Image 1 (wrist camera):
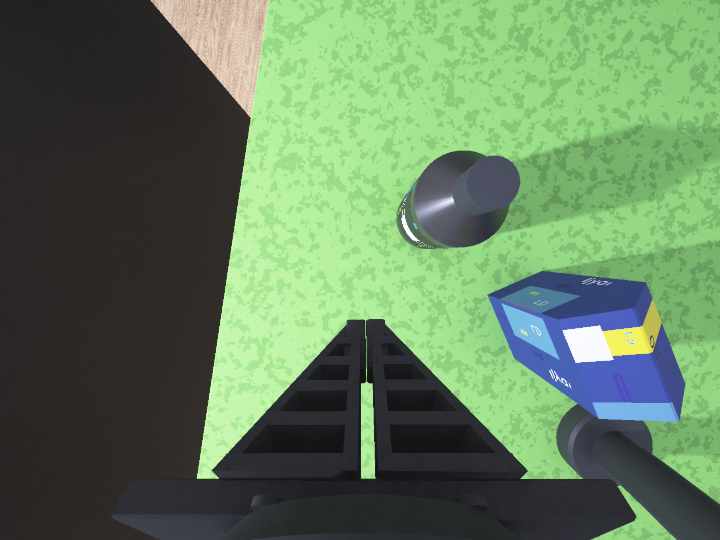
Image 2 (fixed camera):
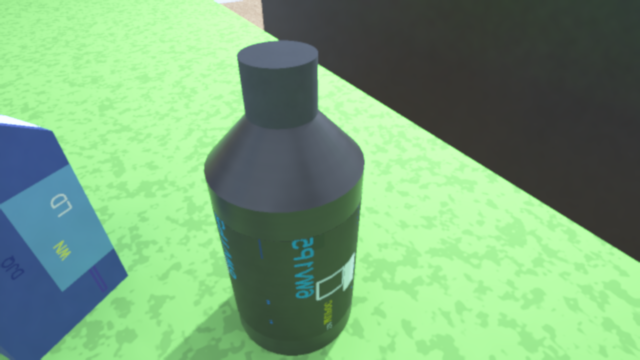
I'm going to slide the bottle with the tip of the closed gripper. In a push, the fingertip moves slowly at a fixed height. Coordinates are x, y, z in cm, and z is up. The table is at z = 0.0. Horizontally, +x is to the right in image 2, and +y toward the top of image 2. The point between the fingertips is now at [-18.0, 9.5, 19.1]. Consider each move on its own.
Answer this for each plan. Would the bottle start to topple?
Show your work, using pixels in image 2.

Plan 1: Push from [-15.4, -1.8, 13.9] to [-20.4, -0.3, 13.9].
Center of mass: [290, 229]
Path: [381, 97] to [230, 78]
The push is 13.9 cm up, and the edge of the base is 3.3 cm past the center of mass.
Tipping takes table friction over about 0.2, and most tables have more.
Answer: Yes.

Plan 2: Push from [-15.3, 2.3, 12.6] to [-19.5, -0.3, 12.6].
Center of mass: [290, 229]
Path: [367, 83] to [260, 112]
The push is 12.6 cm up, and the edge of the base is 3.3 cm past the center of mass.
Tipping takes table friction over about 0.3, and most tables have more.
Answer: Yes.
